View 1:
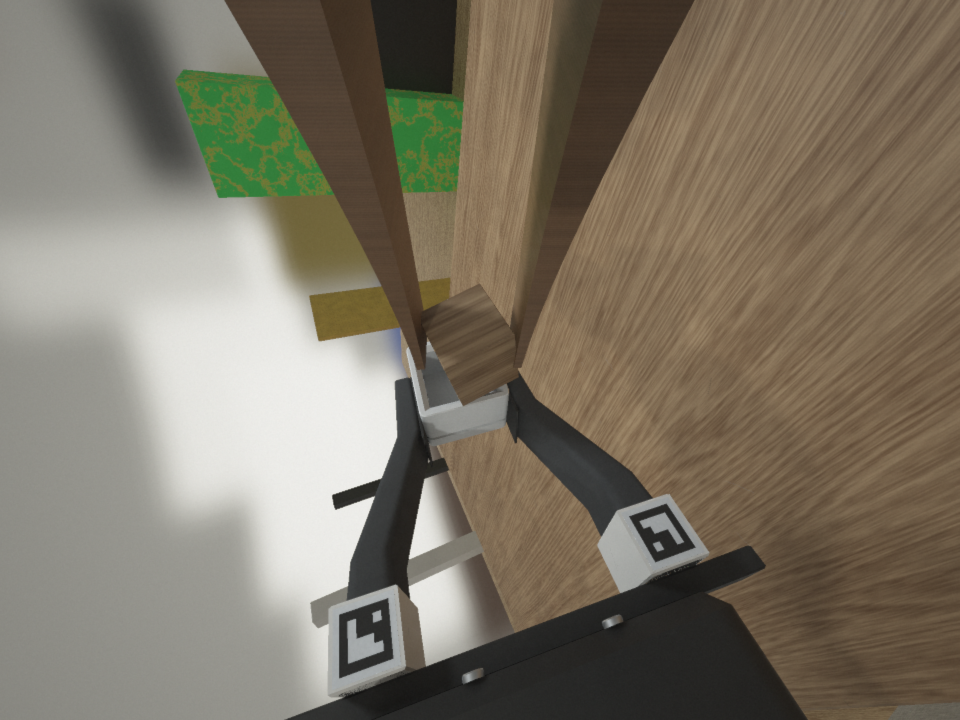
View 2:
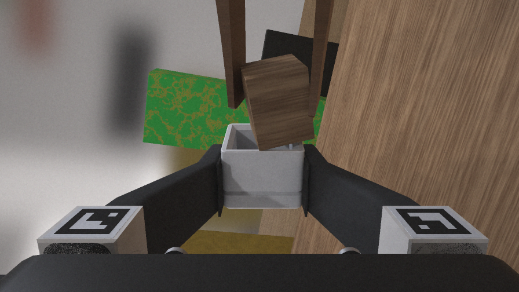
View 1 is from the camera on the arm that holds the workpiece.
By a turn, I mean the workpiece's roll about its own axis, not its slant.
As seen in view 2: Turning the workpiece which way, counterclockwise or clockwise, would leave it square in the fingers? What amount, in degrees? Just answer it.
Clockwise, 25°

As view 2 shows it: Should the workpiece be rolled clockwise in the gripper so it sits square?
Yes

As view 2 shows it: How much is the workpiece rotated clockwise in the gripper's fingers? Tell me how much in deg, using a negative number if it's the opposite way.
-25

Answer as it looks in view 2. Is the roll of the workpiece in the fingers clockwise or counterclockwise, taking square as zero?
Counterclockwise
